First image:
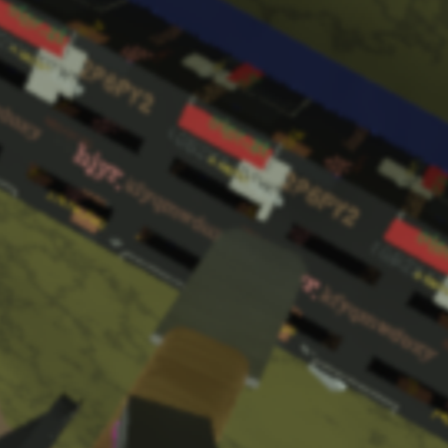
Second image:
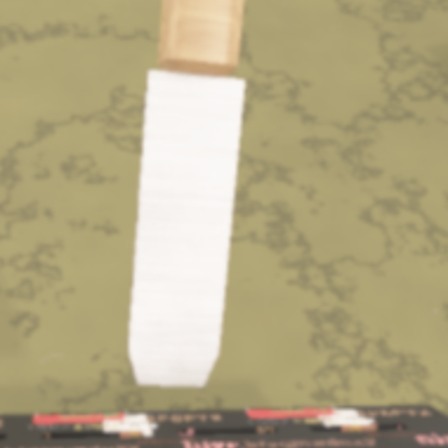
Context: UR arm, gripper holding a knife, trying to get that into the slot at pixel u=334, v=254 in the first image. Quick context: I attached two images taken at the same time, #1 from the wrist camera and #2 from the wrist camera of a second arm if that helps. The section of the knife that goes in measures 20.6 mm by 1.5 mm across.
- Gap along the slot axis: 11.7 mm
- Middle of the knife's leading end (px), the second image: (170, 384)
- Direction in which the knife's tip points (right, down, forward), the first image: [0.26, -0.46, 0.85]
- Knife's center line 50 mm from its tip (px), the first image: (224, 324)
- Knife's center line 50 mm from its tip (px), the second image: (189, 160)

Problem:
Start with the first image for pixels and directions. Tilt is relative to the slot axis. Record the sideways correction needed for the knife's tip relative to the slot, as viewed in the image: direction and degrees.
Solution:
Right, 4.6°

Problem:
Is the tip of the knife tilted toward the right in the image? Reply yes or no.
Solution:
no
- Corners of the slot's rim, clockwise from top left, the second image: (176, 429), (273, 426), (279, 432), (179, 435)
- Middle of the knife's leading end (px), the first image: (268, 242)
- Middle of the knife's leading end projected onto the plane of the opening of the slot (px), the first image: (281, 227)

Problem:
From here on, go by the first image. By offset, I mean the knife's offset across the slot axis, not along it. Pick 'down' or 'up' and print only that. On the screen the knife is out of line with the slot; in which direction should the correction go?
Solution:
down

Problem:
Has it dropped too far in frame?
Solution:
No
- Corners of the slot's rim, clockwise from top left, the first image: (293, 222), (383, 272), (374, 287), (285, 238)
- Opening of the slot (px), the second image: (227, 430)
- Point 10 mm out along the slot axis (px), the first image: (324, 269)
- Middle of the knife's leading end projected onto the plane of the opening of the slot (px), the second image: (169, 433)
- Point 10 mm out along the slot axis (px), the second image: (228, 390)

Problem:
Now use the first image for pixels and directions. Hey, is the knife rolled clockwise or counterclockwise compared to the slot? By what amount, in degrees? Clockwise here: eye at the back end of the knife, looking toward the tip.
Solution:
Counterclockwise, 4.0°

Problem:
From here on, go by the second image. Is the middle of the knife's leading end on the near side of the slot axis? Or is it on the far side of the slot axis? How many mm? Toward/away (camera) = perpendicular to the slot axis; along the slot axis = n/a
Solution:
Near side, 3.0 mm

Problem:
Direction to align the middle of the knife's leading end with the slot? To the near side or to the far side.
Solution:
Far side
